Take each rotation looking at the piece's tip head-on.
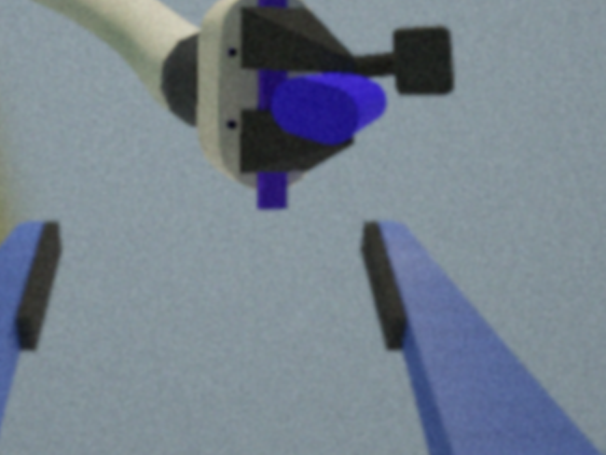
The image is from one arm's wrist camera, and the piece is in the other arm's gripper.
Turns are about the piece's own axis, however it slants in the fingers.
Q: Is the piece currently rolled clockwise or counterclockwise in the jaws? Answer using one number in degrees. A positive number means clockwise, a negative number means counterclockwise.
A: 14

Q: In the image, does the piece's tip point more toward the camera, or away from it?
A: Toward

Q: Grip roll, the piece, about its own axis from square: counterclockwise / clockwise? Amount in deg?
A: Clockwise, 14°
